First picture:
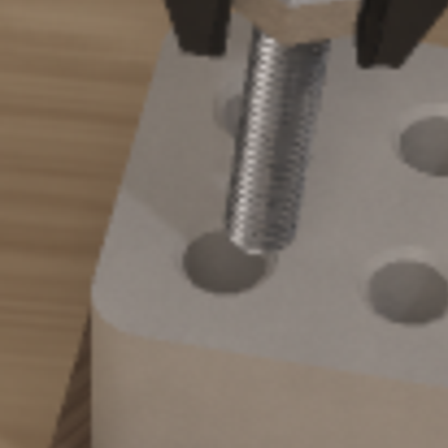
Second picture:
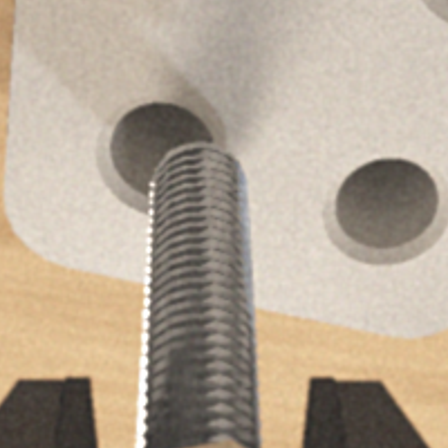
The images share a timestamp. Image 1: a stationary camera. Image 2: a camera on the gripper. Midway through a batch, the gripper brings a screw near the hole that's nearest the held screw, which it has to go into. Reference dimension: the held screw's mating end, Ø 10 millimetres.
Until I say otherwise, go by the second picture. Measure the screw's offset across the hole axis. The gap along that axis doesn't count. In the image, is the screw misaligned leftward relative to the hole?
No

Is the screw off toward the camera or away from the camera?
toward the camera

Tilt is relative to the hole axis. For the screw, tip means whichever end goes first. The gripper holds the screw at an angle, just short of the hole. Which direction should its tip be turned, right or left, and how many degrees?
Right, 4.1 degrees

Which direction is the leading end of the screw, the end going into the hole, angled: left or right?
left
